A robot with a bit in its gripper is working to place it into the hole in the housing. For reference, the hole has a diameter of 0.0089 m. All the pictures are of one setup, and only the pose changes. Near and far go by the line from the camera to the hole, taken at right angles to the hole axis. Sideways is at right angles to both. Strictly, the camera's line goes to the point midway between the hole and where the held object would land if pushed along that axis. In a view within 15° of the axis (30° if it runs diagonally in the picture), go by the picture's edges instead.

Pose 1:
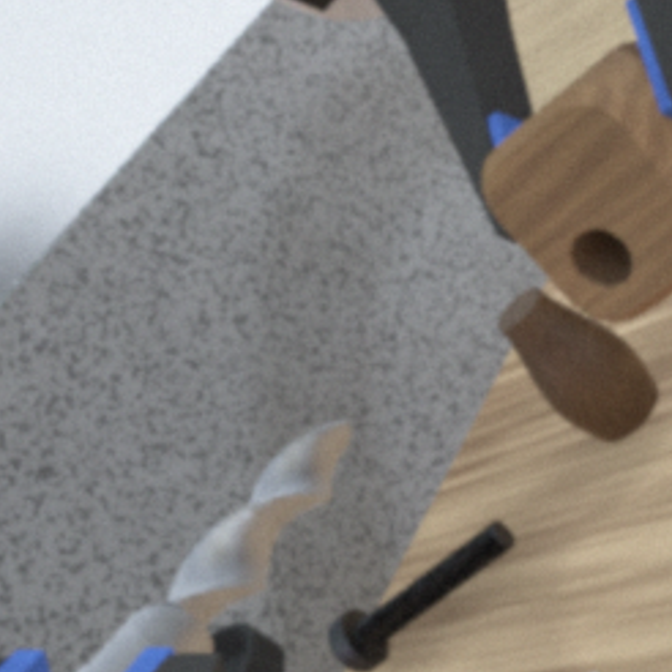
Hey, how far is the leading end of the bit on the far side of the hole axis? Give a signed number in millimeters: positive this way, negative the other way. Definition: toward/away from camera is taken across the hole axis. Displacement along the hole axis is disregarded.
9.9

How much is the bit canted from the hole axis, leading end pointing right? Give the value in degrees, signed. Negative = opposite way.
-2.9

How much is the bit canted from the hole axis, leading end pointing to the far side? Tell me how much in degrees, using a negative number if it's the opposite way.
16.7
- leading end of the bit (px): (329, 446)
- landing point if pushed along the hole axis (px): (508, 257)

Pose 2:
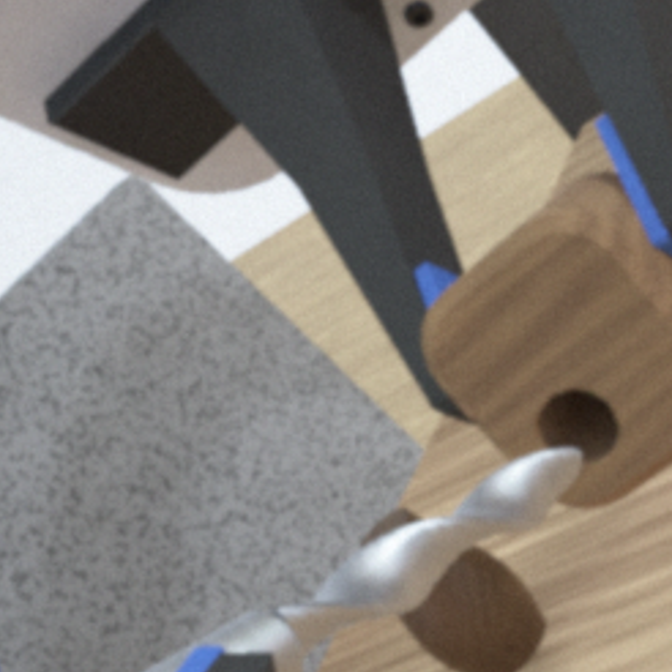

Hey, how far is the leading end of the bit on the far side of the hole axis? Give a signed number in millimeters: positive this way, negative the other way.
1.7

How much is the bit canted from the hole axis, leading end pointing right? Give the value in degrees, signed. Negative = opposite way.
19.7
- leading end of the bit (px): (563, 470)
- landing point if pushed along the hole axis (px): (578, 444)
